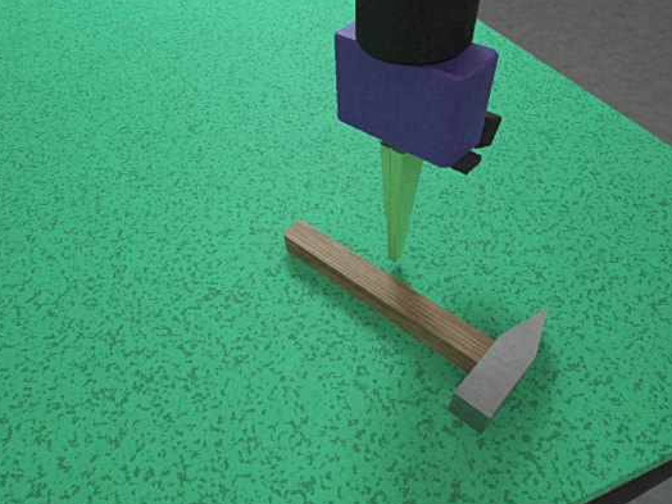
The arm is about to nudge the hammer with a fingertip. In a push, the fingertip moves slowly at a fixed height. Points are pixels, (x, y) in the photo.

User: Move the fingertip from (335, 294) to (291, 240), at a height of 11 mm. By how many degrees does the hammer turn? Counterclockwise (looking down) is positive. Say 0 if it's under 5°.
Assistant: 0
